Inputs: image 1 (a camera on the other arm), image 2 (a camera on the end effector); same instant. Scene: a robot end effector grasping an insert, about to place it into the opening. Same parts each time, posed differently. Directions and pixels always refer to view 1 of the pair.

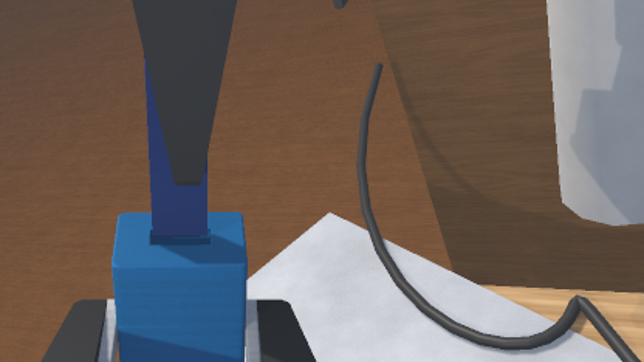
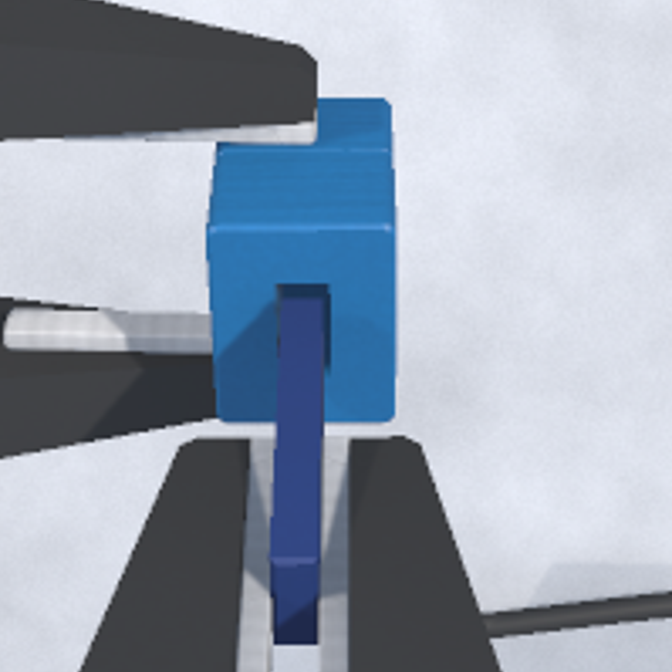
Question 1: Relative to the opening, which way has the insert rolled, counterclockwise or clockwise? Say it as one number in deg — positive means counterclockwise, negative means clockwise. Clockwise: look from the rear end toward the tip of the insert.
0
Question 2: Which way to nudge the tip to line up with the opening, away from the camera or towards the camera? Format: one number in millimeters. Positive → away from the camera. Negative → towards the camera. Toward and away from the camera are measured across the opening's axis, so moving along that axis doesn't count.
0
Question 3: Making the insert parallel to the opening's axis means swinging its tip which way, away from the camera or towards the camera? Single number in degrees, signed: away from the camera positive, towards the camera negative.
0
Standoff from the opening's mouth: 1 mm

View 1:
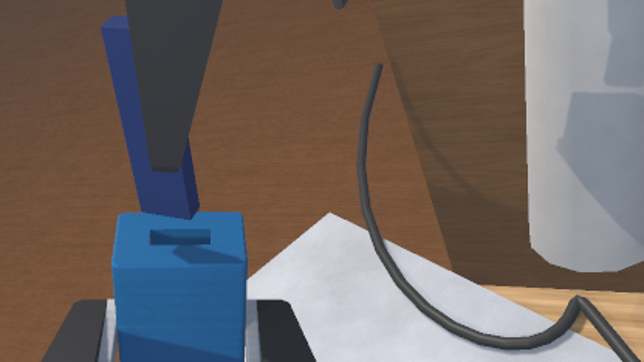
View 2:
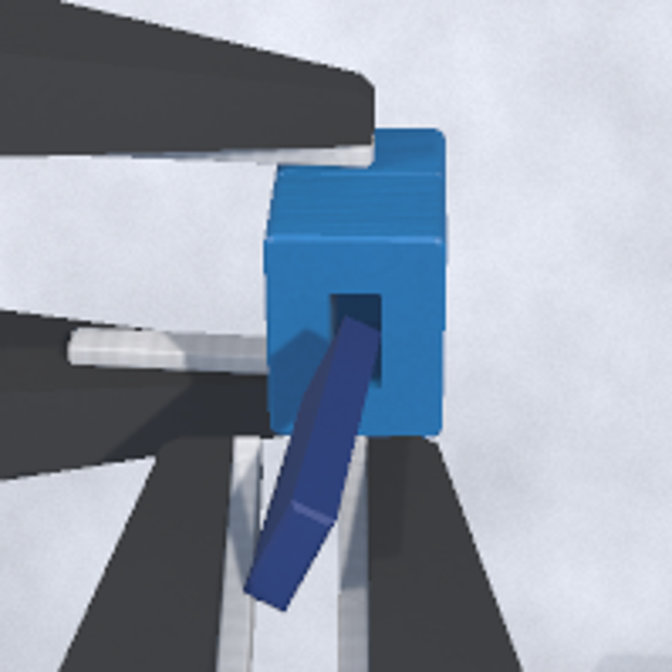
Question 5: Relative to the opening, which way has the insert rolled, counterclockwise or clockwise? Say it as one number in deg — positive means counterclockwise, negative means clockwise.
-25
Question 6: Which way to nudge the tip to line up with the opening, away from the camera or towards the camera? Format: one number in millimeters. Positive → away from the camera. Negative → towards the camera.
1
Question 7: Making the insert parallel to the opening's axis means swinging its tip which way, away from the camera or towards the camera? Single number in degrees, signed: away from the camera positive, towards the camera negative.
-4
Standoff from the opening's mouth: 6 mm

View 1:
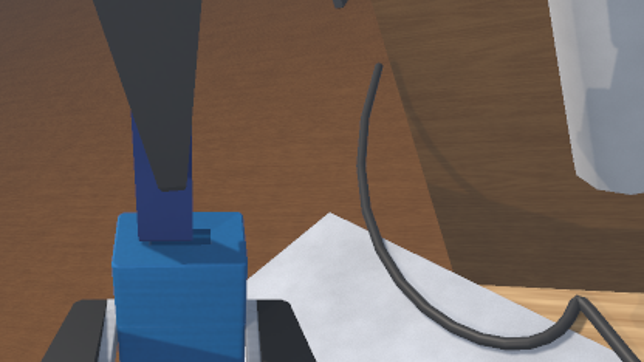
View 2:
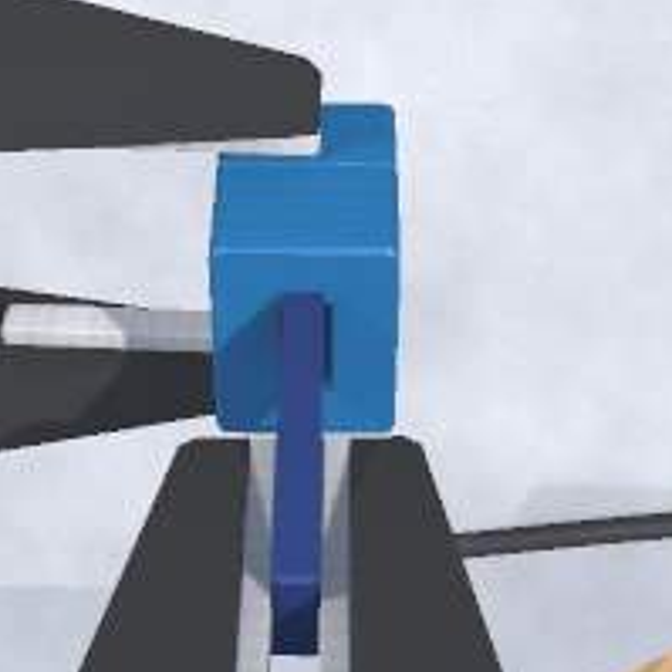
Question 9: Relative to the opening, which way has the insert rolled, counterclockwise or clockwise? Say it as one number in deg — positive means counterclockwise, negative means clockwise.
0
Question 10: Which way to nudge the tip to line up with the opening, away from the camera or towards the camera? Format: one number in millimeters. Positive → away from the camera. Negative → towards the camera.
0
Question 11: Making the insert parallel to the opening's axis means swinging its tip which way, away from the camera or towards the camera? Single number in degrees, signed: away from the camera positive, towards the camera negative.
0
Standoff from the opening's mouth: 0 mm

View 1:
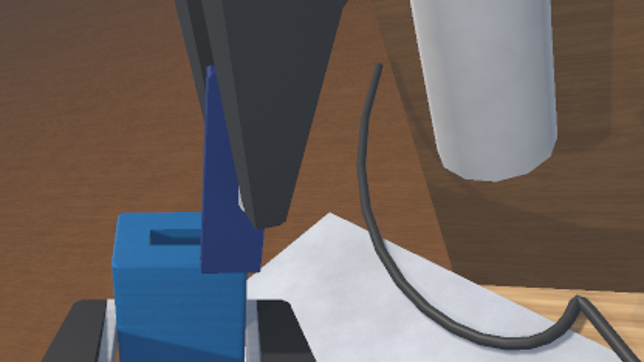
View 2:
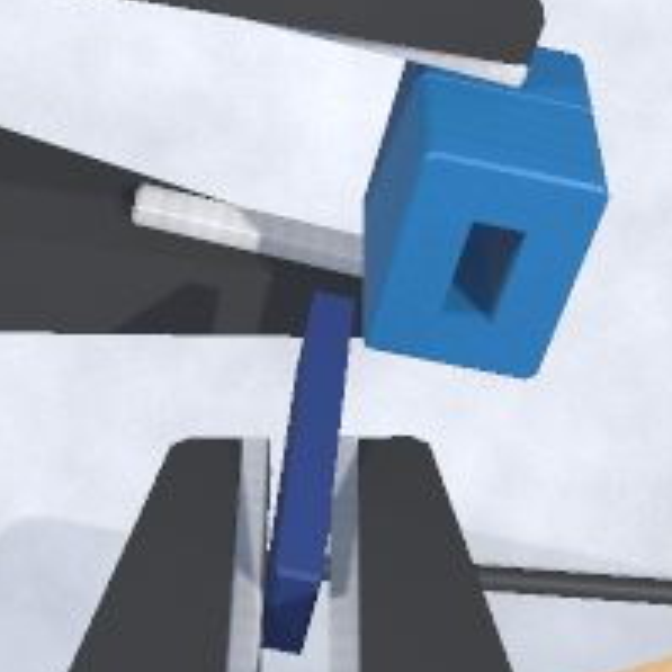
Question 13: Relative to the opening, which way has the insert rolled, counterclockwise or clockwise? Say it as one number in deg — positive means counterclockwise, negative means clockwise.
3
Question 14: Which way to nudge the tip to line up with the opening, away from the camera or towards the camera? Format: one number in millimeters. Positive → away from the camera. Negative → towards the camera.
13
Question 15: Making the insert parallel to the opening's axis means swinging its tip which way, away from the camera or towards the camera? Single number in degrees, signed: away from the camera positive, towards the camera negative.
-3
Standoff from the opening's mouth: 2 mm

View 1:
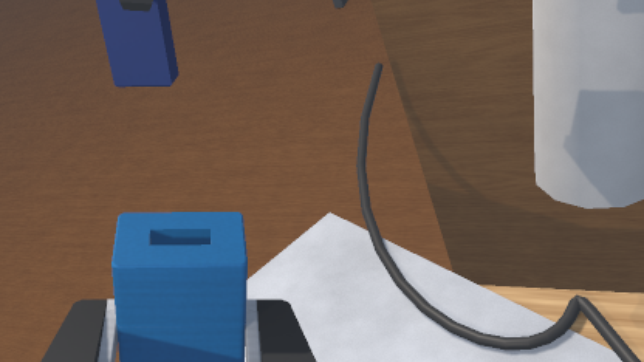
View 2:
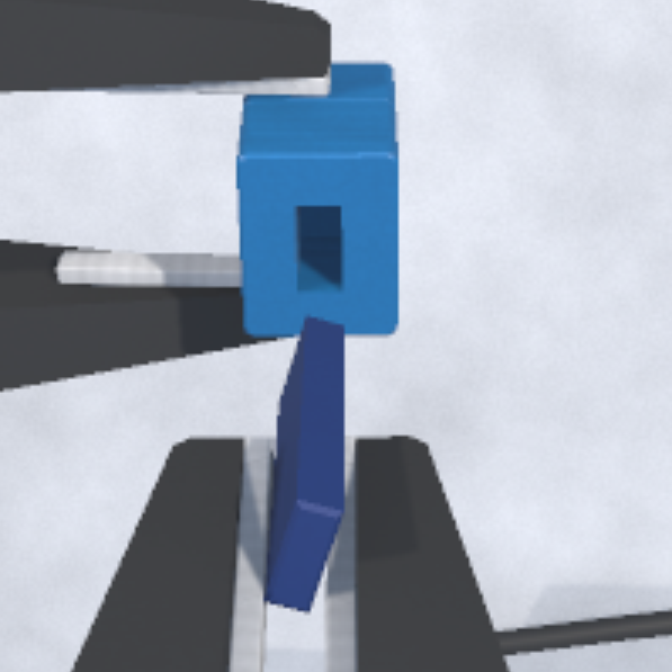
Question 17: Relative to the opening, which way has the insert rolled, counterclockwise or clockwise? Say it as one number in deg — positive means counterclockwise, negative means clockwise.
-17
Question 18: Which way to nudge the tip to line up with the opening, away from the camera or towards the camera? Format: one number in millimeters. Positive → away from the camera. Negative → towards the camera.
0
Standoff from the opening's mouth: 29 mm
